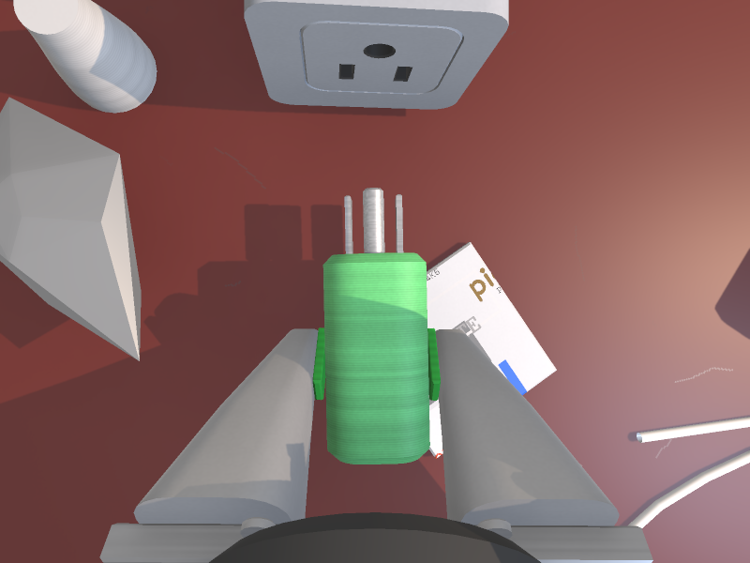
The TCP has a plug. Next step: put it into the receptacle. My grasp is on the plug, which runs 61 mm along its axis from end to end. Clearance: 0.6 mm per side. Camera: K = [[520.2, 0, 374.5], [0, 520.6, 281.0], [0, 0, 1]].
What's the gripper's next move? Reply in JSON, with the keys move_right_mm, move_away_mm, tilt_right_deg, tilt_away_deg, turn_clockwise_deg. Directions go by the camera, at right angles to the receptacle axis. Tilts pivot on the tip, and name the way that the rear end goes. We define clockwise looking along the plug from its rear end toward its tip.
{"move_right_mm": 0.7, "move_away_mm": -13.7, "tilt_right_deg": -1, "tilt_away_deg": -1, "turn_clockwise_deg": 5}
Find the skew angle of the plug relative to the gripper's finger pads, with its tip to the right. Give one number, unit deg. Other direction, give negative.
-1
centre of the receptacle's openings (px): (376, 63)
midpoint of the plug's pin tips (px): (373, 193)
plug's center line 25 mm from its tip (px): (375, 296)
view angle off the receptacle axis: 67°
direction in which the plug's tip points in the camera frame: [-0.02, -1.00, 0.00]
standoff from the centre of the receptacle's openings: 2.57 cm
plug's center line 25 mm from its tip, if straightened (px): (372, 296)
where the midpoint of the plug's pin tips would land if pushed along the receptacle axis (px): (373, 87)
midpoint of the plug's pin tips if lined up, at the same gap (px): (376, 182)
